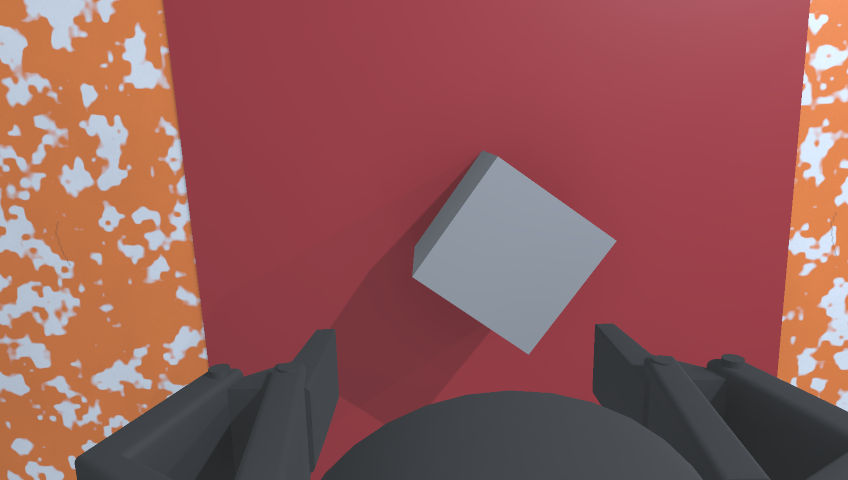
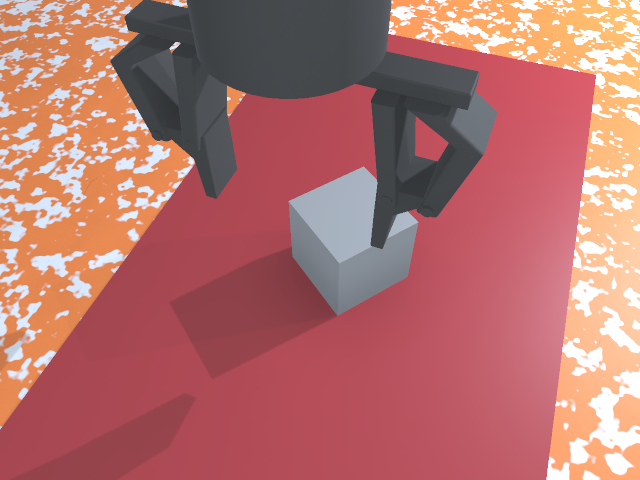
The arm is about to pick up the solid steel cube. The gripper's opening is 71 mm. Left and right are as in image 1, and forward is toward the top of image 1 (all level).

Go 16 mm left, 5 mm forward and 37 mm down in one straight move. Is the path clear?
No
